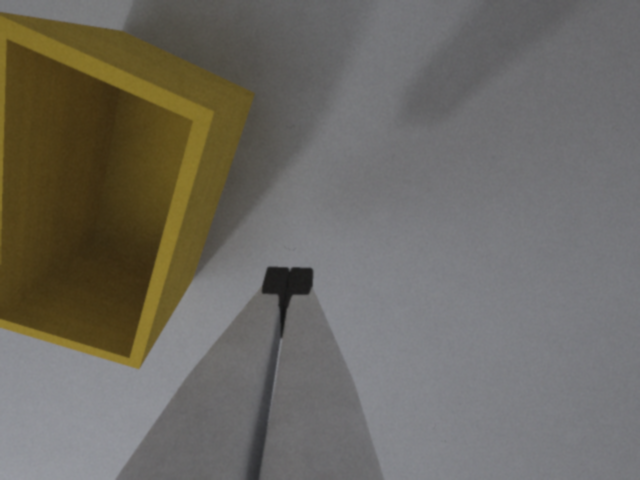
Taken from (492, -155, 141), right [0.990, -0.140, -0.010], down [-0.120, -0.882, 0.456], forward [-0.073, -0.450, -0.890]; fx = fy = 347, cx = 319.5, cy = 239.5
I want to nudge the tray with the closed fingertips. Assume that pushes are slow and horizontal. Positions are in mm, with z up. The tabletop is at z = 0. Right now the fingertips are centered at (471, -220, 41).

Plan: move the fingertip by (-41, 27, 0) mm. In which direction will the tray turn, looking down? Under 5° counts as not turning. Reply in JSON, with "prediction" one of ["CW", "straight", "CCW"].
{"prediction": "straight"}

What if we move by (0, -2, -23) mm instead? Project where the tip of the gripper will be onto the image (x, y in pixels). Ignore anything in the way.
(296, 253)
